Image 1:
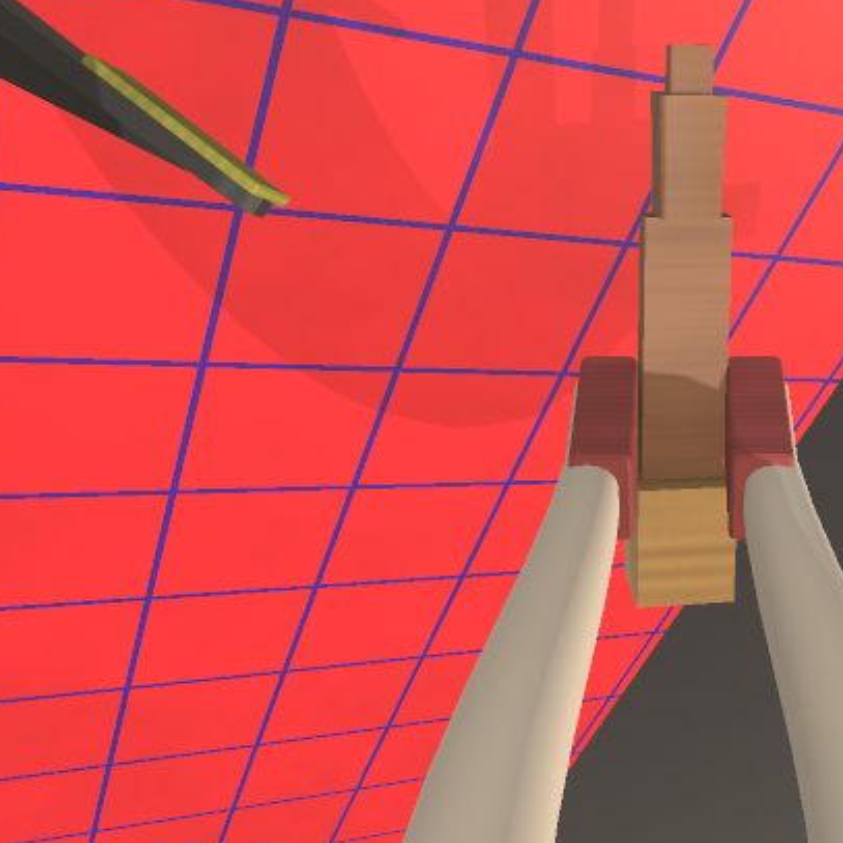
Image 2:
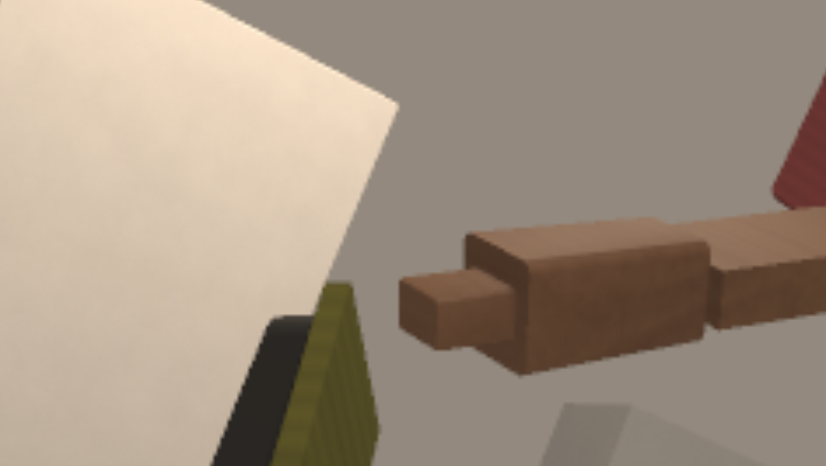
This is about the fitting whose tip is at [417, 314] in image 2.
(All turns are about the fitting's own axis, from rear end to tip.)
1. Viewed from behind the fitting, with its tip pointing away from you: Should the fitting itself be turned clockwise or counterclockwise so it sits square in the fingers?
Counterclockwise
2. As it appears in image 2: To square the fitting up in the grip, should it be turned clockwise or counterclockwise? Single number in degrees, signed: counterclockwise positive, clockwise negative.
-11
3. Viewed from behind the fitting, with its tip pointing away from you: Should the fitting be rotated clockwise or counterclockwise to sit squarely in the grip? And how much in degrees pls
Counterclockwise, 11°
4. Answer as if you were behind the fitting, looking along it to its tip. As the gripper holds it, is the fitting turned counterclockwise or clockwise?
Clockwise
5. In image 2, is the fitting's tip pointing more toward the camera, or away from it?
Toward
